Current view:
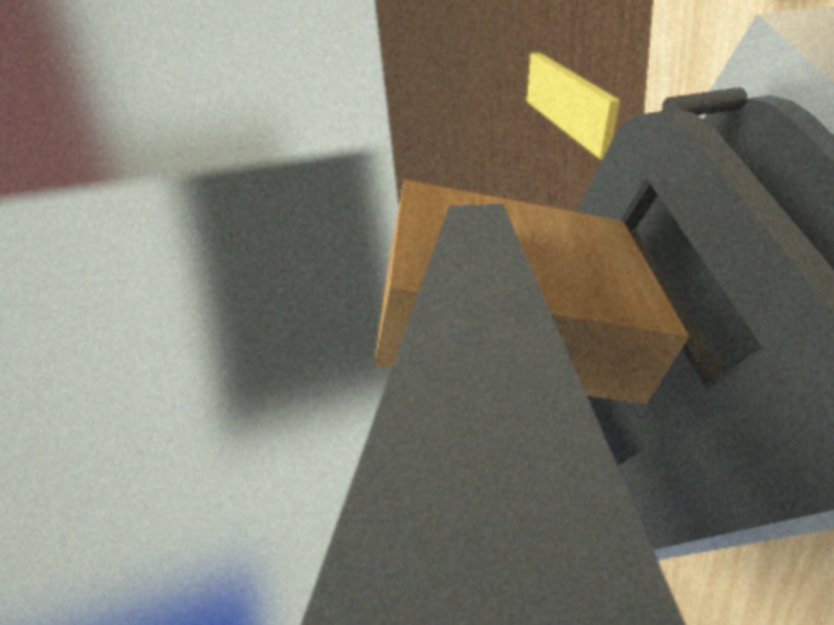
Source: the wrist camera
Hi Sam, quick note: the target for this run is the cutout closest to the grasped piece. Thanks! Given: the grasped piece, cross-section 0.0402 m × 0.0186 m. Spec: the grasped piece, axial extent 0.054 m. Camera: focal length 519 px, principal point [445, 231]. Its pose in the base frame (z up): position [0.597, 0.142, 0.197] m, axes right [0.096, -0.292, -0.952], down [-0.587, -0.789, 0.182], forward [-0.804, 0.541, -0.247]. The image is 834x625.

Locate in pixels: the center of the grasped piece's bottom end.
[633, 302]
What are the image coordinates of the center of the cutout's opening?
[675, 280]
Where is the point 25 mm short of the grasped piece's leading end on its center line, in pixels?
[525, 284]
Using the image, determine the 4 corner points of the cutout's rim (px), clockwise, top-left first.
[646, 183], [758, 348], [706, 384], [616, 232]
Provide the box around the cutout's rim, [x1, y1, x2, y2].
[616, 183, 758, 384]
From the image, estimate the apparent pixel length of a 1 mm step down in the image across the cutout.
4.7
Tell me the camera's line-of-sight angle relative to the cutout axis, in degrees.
53.6
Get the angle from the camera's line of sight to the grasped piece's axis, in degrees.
62.3
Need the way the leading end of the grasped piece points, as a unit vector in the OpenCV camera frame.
[0.98, 0.17, 0.12]
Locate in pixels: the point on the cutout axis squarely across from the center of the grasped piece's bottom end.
[643, 288]
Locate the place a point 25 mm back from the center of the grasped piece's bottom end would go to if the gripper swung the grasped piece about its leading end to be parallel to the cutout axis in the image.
[530, 328]
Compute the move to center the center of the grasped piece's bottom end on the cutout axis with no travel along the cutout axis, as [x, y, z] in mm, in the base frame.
[5.7, 0.3, 0.0]
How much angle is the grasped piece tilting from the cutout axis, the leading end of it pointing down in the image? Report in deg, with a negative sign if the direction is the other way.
21.7
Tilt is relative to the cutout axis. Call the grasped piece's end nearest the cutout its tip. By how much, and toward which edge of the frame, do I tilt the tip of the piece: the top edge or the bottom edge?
21.7° toward the top edge
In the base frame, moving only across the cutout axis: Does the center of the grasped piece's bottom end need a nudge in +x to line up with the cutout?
yes
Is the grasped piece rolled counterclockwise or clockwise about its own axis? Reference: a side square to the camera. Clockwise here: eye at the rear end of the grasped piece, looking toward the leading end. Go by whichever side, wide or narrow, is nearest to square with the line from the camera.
clockwise
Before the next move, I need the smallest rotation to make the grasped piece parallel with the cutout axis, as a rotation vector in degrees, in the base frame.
[21, -6, 0]
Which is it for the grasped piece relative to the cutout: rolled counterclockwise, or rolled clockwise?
counterclockwise
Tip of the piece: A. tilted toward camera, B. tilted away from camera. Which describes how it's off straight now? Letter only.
A
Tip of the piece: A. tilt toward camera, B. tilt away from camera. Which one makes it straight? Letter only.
B
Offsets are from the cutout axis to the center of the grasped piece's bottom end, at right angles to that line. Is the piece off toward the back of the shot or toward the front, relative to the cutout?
Toward the back
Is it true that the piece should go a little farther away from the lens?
No
